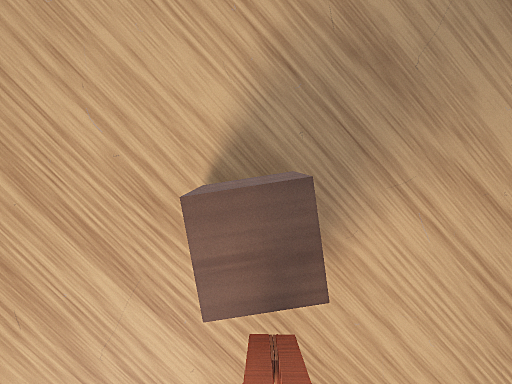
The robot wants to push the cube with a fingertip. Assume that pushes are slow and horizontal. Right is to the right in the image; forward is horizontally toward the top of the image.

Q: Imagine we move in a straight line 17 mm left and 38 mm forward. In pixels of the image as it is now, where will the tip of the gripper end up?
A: (233, 265)

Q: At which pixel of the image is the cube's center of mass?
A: (255, 234)

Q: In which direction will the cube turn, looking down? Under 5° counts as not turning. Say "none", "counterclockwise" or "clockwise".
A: clockwise
